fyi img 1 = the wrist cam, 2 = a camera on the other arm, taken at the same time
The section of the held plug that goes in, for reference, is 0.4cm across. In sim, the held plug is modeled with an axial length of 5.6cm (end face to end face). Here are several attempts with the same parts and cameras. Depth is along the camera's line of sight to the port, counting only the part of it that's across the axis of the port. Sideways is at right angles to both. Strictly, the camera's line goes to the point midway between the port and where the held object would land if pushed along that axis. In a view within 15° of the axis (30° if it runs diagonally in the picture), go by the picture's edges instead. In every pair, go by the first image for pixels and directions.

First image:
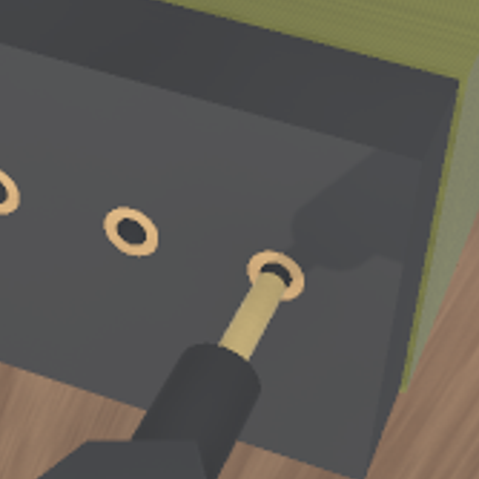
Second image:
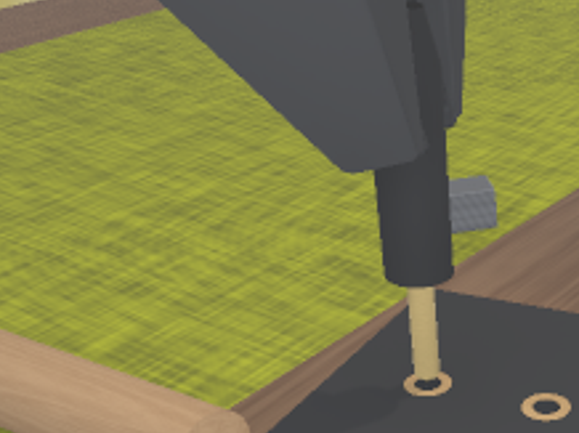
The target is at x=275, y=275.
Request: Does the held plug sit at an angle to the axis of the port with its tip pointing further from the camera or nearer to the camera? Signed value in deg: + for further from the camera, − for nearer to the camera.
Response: 0
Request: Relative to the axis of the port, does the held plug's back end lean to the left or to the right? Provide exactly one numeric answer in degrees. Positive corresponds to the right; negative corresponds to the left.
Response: 0
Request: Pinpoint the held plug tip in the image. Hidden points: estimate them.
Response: x=272, y=282

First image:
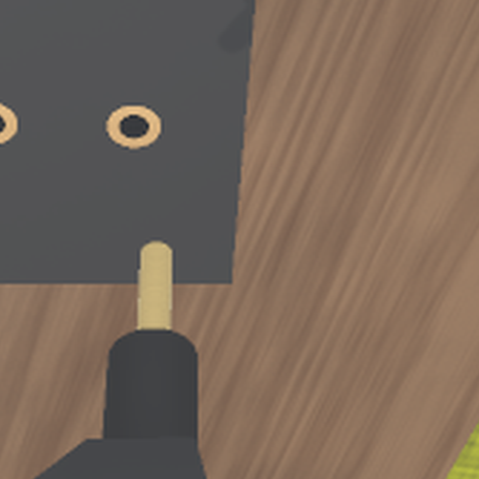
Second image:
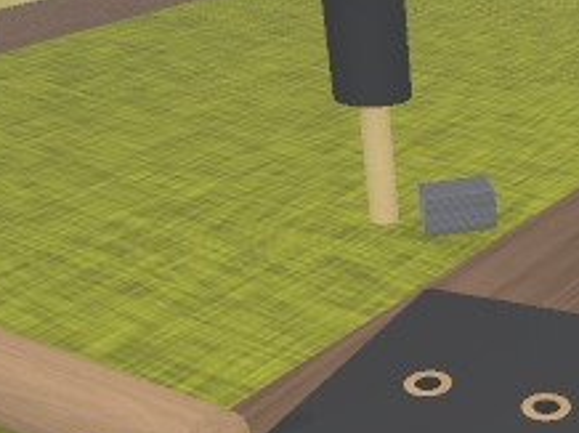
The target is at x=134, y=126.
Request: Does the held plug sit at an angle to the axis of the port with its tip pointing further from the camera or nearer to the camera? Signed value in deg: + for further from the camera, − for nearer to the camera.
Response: 0
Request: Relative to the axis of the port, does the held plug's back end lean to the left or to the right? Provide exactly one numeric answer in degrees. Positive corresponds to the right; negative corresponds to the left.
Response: -1
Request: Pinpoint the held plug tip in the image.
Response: x=156, y=250

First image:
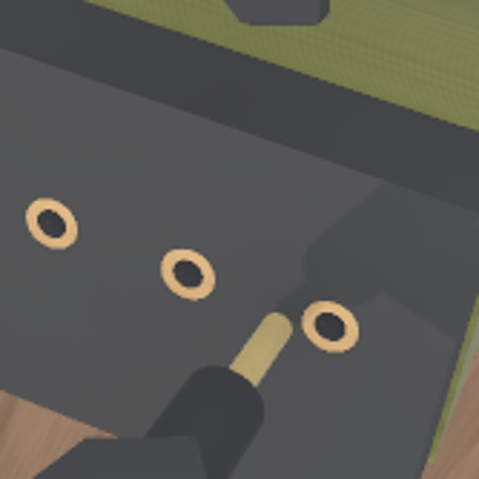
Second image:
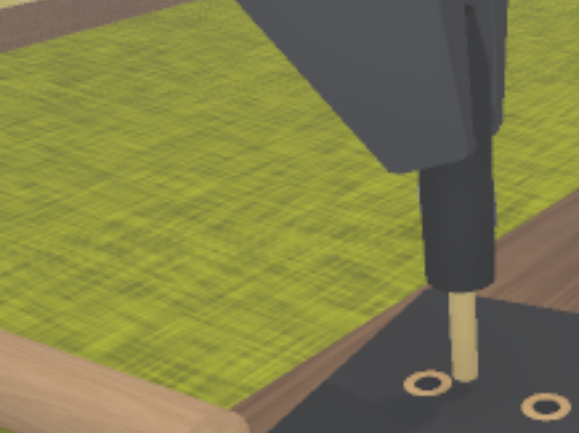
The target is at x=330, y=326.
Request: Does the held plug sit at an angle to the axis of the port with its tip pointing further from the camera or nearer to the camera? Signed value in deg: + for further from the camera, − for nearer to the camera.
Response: 2
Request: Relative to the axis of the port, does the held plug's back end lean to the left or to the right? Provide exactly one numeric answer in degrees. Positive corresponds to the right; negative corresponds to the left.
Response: -2
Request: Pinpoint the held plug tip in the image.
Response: x=279, y=324

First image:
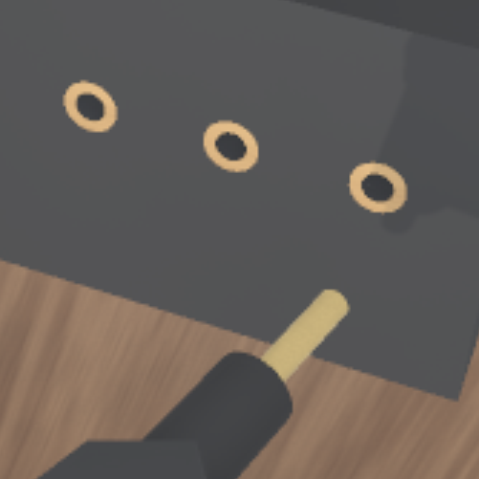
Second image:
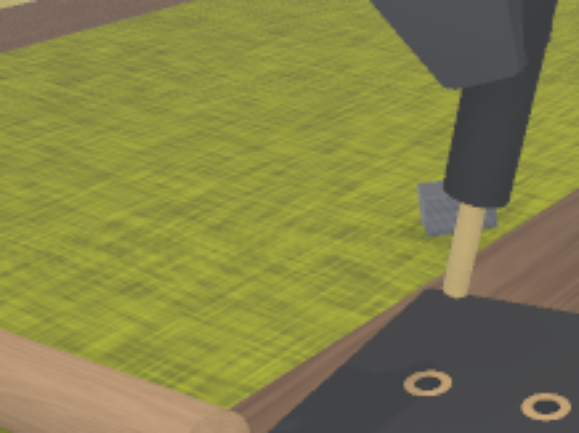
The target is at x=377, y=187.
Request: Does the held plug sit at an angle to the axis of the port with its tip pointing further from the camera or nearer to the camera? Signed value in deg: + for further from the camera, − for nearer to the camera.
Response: -6
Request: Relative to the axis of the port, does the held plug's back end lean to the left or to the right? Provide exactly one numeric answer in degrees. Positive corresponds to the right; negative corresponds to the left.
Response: -13
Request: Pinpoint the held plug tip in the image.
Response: x=336, y=300

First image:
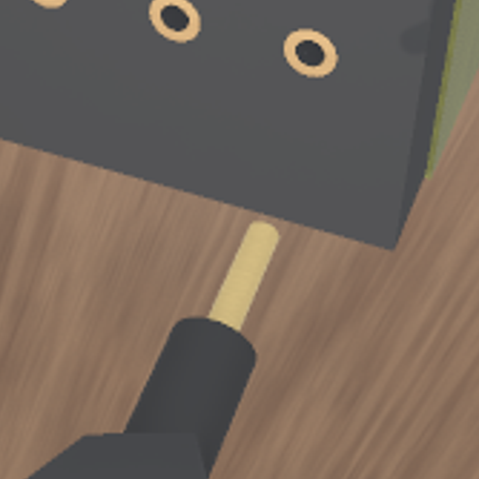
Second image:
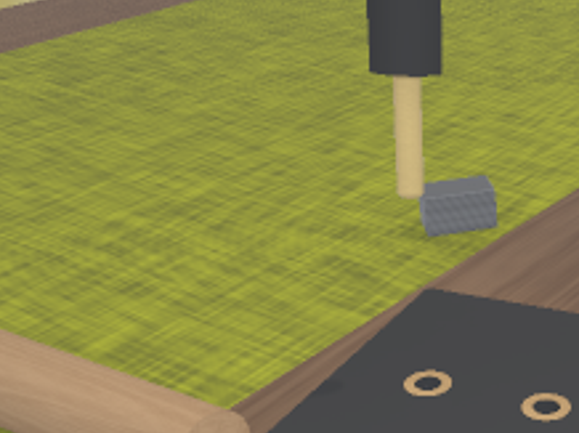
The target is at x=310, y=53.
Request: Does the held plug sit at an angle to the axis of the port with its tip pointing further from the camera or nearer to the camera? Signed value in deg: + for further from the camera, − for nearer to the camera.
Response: -7
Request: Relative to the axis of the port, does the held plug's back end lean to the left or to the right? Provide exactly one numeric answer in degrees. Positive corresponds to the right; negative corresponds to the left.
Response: 4
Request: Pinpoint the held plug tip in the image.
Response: x=265, y=229

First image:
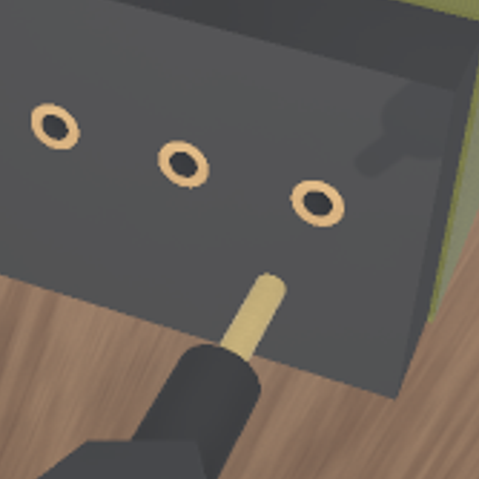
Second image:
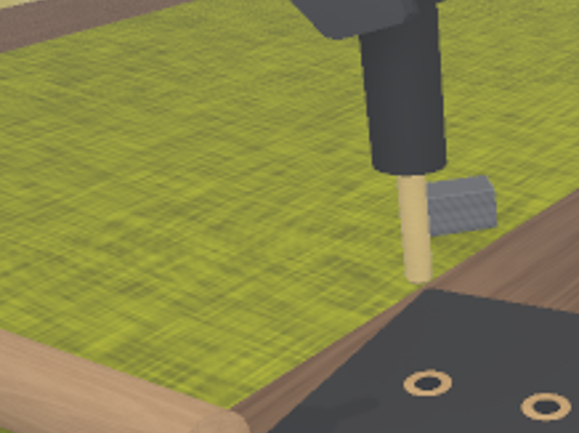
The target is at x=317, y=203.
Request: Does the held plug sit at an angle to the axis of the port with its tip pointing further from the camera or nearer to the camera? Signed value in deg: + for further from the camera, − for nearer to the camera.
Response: 0
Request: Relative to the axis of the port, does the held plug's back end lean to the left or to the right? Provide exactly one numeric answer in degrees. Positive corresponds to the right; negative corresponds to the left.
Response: 0
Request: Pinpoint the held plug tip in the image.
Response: x=272, y=284
